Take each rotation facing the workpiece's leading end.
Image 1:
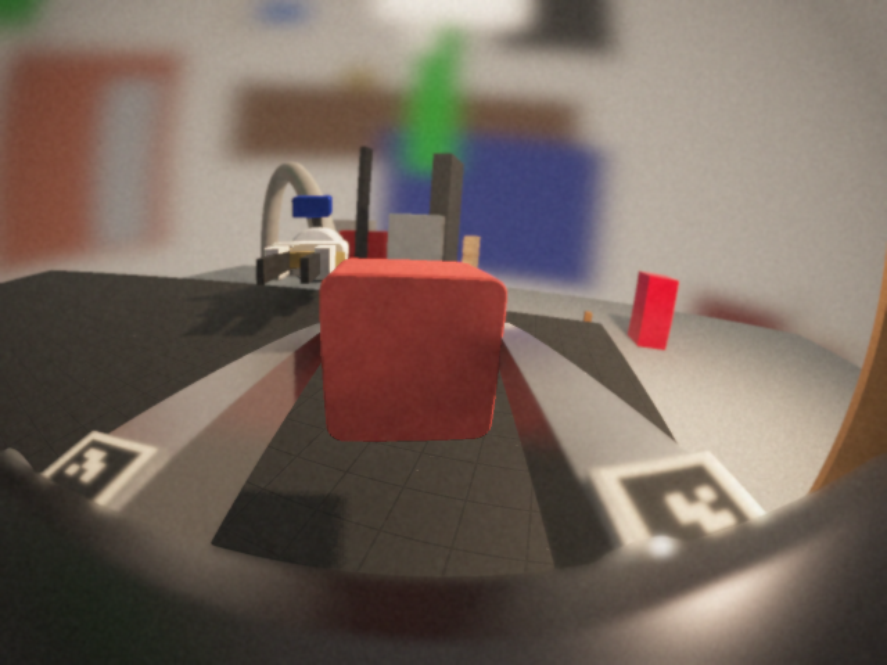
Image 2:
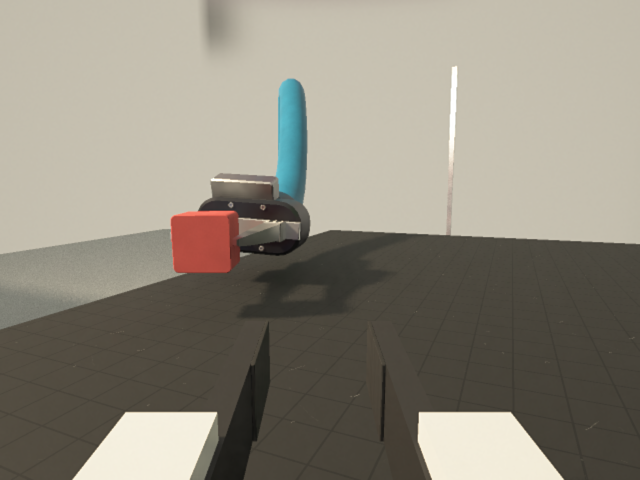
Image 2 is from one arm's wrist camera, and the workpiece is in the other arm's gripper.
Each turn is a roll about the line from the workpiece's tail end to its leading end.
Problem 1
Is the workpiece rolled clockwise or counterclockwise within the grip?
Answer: counterclockwise
